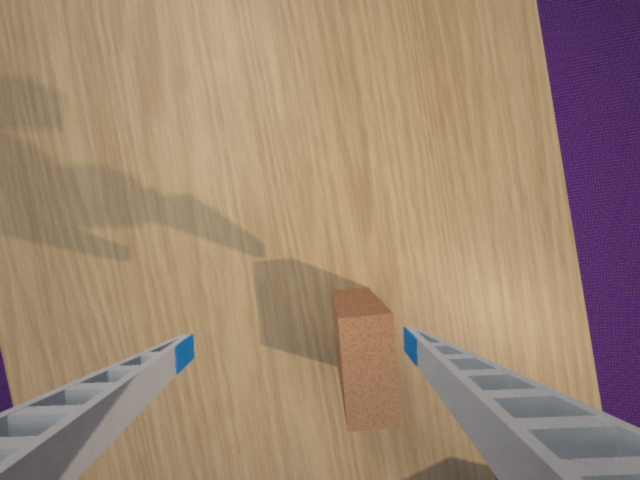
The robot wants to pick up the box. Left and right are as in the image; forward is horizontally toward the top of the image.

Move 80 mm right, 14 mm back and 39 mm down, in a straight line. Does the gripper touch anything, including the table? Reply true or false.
true

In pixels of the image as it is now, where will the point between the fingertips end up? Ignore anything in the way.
(429, 336)

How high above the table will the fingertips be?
59 mm
